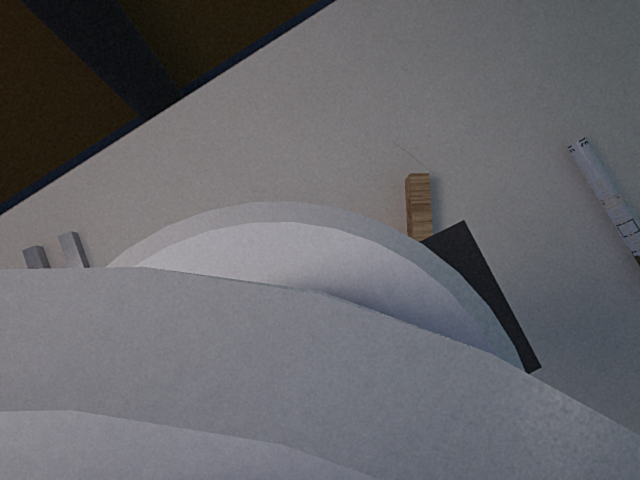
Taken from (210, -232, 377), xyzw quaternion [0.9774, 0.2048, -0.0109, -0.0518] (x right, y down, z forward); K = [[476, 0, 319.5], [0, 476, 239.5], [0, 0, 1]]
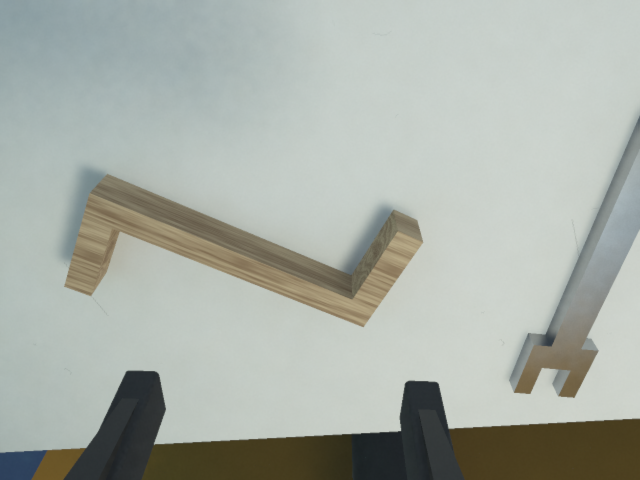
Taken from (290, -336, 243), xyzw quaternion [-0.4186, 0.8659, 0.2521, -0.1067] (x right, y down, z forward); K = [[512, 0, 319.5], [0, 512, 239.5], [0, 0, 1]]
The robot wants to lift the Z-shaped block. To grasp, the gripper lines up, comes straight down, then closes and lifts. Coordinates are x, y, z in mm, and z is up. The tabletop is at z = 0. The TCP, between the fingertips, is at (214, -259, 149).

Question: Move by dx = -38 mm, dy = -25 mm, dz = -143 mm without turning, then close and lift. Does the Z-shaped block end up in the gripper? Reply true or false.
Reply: false

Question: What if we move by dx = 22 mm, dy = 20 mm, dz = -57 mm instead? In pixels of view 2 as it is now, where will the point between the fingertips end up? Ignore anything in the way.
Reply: (214, 259)

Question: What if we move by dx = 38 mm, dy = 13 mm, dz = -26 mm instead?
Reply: (172, 273)

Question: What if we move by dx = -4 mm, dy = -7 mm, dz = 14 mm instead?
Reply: (309, 435)

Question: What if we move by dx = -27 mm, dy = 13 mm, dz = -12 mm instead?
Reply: (309, 430)

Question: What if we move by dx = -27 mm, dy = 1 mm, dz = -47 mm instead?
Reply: (338, 336)

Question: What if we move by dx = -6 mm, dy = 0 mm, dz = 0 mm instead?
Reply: (296, 407)

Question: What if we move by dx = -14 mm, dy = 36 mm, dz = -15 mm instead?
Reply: (231, 430)
